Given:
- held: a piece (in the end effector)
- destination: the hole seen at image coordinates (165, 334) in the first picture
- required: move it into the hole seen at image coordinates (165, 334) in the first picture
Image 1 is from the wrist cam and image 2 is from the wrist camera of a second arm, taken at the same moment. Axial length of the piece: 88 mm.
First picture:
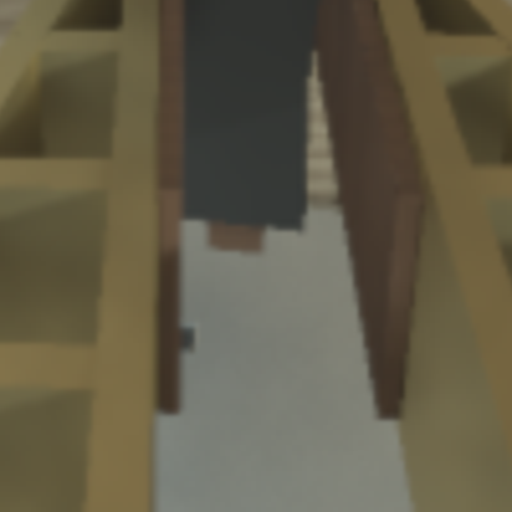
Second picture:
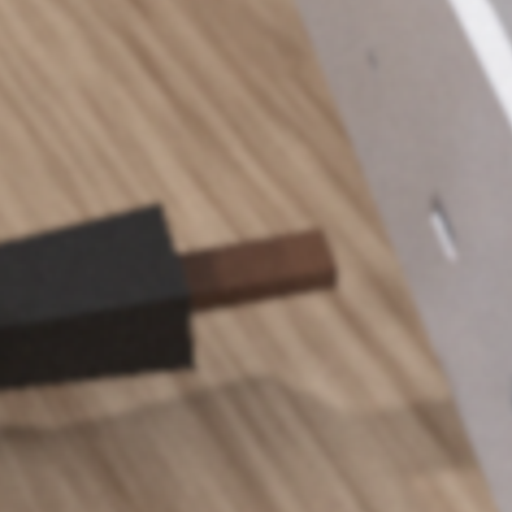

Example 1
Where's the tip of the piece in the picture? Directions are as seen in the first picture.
(235, 240)

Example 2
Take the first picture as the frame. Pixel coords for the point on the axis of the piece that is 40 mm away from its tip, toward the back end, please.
(247, 36)

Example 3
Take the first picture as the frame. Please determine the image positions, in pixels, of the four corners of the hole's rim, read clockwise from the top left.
(138, 317), (195, 325), (192, 351), (135, 343)

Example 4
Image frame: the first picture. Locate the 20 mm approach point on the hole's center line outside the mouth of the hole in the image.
(164, 259)

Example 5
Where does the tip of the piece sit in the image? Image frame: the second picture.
(330, 257)

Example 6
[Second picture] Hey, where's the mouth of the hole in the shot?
(443, 224)

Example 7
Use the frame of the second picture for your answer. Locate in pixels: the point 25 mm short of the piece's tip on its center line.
(60, 306)

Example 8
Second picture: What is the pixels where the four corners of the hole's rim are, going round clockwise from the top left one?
(434, 189), (453, 235), (452, 259), (433, 213)

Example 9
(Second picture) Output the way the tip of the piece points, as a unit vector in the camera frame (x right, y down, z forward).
[0.97, -0.18, 0.15]

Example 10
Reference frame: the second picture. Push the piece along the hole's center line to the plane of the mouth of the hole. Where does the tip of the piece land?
(420, 242)

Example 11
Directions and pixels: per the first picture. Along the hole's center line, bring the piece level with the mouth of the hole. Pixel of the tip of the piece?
(232, 272)

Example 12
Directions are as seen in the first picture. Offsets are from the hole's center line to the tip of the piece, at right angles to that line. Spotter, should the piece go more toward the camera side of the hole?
Yes

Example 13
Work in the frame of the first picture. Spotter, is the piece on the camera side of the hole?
No
